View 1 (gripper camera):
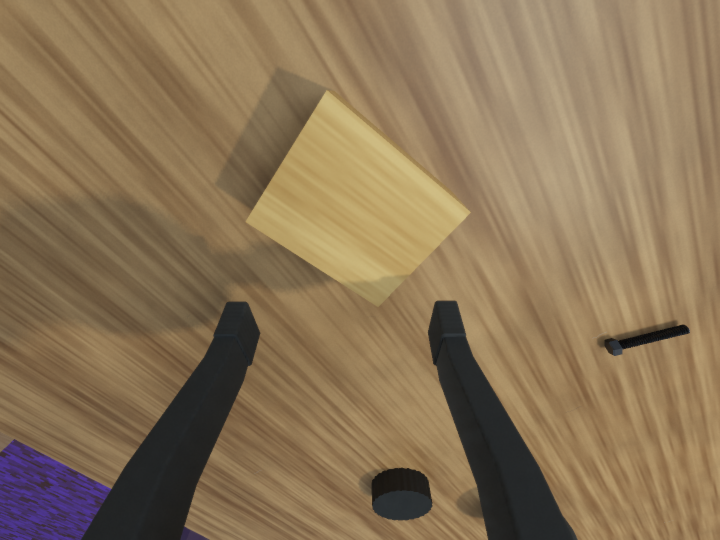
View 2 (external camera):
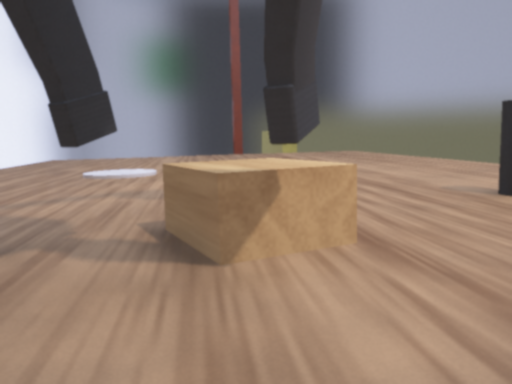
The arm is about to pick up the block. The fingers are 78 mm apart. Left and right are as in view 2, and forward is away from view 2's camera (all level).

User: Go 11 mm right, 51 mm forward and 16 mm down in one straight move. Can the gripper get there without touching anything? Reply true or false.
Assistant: false
